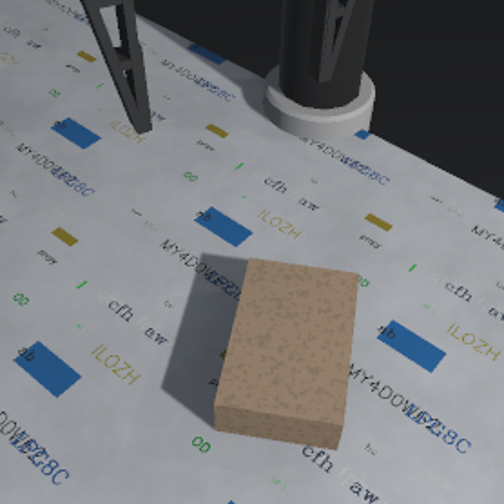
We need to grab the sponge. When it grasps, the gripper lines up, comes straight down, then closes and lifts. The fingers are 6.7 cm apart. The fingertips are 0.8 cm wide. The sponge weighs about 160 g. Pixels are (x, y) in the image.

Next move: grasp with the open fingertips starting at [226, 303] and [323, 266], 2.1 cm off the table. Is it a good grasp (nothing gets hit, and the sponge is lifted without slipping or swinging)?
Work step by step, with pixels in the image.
Way in: clear.
The fingers overlap it by 0.8 cm from their tips.
They meet a corner or a slope.
That's too steep for friction to hold.
Answer: No
